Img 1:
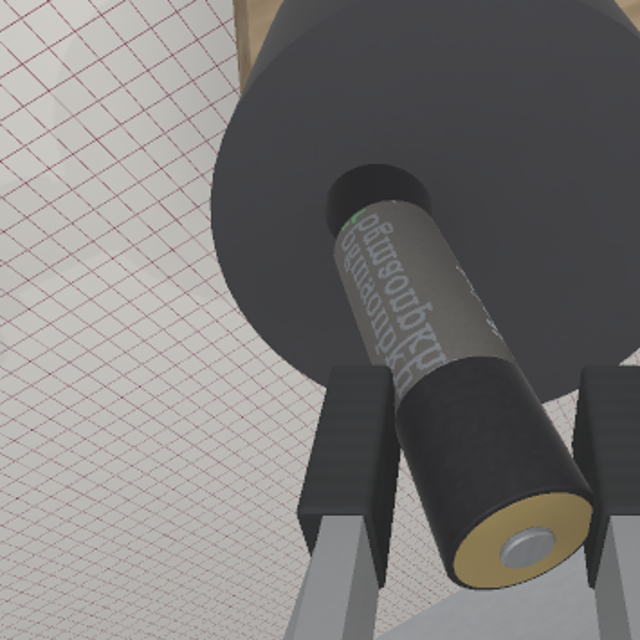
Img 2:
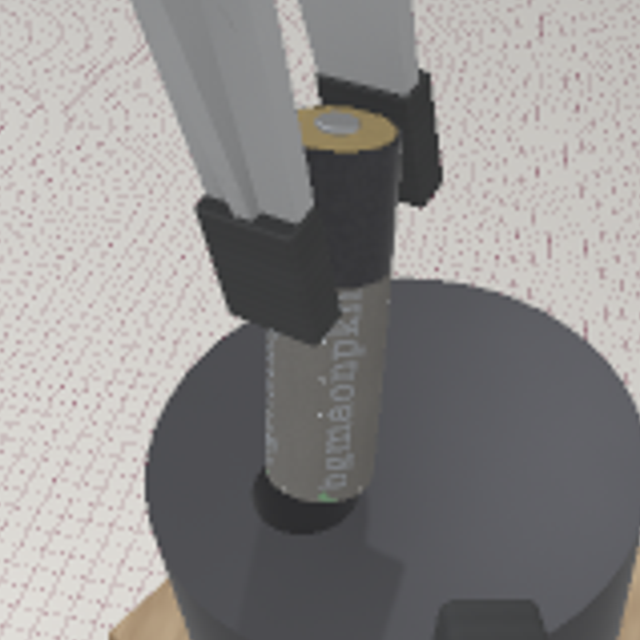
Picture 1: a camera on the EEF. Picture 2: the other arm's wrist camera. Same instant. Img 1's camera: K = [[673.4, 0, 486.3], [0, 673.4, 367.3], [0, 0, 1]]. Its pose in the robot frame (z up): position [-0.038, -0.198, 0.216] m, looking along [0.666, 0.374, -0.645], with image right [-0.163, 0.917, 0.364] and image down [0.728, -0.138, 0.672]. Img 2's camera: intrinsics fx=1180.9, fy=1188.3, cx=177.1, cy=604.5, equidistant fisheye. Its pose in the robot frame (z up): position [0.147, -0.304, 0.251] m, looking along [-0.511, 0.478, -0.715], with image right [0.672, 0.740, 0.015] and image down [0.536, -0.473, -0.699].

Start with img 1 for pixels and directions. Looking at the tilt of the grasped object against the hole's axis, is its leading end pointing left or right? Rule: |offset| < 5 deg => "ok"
Left
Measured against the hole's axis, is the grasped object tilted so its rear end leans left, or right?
Right
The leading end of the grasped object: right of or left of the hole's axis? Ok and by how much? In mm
Right, 2 mm
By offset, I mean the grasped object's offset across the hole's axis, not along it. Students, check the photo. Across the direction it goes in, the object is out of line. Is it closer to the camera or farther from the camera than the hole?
Farther
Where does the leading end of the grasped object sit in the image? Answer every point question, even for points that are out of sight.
(387, 248)
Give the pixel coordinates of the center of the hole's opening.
(379, 214)
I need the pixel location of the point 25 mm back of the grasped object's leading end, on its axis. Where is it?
(423, 325)
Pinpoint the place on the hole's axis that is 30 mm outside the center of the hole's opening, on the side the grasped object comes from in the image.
(376, 307)
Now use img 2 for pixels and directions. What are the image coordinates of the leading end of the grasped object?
(319, 468)
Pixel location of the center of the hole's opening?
(305, 490)
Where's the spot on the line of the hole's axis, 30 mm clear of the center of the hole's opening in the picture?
(287, 386)
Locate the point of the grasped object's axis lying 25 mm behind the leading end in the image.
(325, 360)
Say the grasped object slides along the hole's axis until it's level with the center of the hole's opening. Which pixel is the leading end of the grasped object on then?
(322, 492)
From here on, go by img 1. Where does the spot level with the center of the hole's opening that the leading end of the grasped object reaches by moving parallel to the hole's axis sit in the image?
(388, 228)
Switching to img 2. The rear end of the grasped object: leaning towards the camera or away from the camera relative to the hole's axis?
Away
